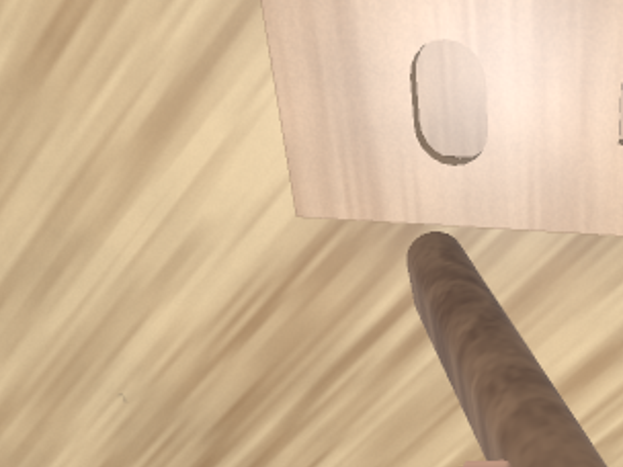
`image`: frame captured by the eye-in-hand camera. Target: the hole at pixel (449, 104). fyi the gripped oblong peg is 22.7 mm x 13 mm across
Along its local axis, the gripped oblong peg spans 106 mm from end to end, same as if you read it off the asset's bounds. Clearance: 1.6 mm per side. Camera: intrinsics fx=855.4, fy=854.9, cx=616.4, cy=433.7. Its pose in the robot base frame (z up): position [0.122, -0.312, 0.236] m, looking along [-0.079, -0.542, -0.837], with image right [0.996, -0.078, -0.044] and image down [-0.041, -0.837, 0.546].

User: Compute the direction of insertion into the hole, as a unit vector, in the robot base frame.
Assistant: [0.00, 0.00, -1.00]

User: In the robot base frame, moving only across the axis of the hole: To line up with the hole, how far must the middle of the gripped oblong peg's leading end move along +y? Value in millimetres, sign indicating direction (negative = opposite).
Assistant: 35.7

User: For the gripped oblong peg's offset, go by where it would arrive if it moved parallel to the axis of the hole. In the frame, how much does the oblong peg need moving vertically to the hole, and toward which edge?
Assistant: 36.2 mm, toward the top edge

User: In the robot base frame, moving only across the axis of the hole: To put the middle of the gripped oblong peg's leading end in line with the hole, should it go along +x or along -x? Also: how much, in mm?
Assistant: +x, 7.3 mm

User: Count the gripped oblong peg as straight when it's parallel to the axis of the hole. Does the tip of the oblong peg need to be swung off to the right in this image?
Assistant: Yes.

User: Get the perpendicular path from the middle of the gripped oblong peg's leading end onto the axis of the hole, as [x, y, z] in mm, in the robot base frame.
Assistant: [7.3, 35.7, 0.0]

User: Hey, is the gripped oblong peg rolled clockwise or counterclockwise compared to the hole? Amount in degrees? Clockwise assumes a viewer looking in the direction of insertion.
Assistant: Counterclockwise, 5 degrees

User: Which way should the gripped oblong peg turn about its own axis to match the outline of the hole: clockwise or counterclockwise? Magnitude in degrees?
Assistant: Clockwise, 5 degrees
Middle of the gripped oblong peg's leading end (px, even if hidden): [438, 278]
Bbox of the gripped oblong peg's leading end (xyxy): [408, 233, 467, 321]
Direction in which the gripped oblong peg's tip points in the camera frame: [-0.37, -0.51, 0.78]
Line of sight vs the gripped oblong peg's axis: 24 degrees
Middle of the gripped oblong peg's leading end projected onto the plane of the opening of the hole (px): [446, 263]
